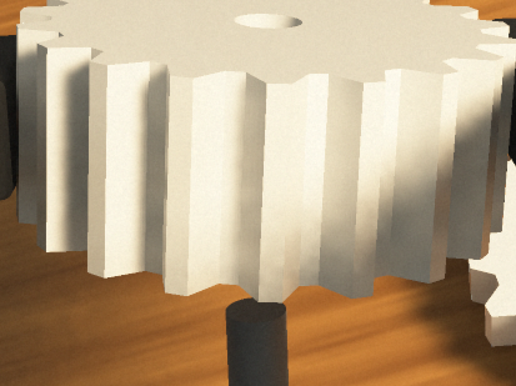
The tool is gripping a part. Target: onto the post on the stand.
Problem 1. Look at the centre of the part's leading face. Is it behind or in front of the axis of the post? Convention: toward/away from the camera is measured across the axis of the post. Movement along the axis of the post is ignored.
in front
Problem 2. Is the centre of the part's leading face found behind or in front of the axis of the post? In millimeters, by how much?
in front, 5 mm
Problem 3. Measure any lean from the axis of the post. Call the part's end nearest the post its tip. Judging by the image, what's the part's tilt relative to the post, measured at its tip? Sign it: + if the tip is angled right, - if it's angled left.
-4°
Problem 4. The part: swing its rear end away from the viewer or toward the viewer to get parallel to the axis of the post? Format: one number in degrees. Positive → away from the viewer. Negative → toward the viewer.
0
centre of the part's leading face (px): (260, 203)
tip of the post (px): (255, 309)
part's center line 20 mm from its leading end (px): (268, 22)
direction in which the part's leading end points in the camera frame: [-0.04, 0.98, 0.21]
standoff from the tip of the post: 15 mm
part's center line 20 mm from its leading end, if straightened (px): (254, 22)
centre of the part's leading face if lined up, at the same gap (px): (251, 188)
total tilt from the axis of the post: 4°
